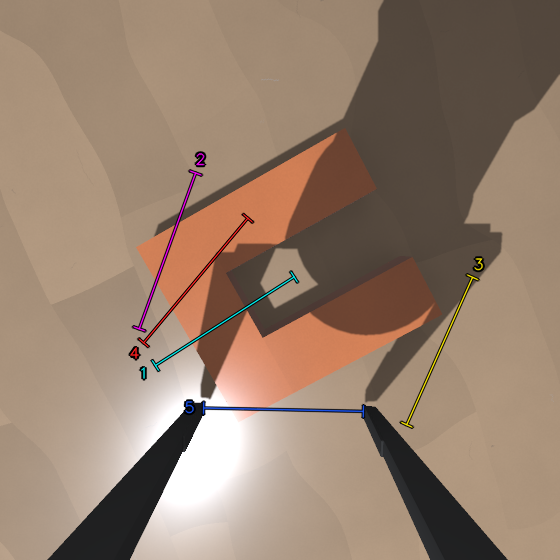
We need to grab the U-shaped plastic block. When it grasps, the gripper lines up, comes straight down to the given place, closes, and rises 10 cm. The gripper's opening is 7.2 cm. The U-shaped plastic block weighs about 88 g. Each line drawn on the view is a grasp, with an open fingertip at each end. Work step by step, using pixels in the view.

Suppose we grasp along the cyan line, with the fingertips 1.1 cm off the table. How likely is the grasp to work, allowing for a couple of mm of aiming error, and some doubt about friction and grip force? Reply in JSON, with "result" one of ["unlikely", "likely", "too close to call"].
Open fingertips: (155, 365) and (294, 276)
Way in: clear.
The fingers overlap it by 0.6 cm from their tips.
Width at the pads: 2.6 cm
Once gripped, the pads press on it head-on.
Weight: about 88 g
Center of mass: (279, 284), 3.1 cm horizontally from the middle of where it's gripped
The pads can hold that.
Answer: {"result": "likely"}
